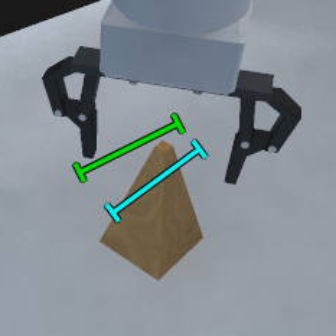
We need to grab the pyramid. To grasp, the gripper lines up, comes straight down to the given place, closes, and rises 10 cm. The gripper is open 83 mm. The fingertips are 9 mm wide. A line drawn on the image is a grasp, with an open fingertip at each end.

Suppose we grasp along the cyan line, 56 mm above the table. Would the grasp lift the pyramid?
Yes.
